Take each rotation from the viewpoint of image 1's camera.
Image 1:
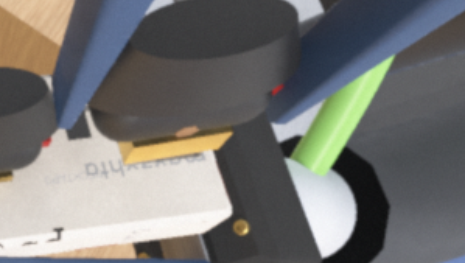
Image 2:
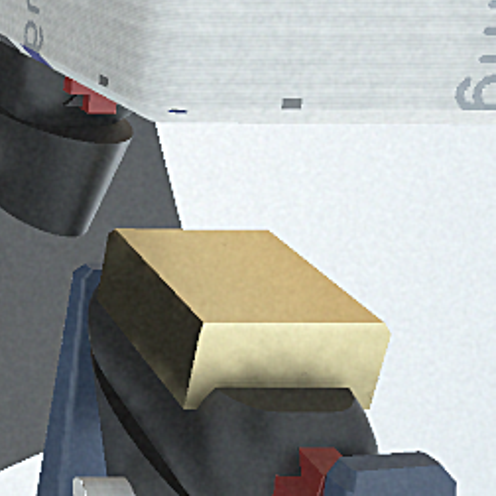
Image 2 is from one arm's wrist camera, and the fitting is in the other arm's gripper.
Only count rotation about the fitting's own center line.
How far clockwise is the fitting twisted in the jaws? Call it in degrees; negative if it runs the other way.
-6

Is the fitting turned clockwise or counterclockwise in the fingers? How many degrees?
6° counterclockwise

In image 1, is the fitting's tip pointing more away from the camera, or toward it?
away
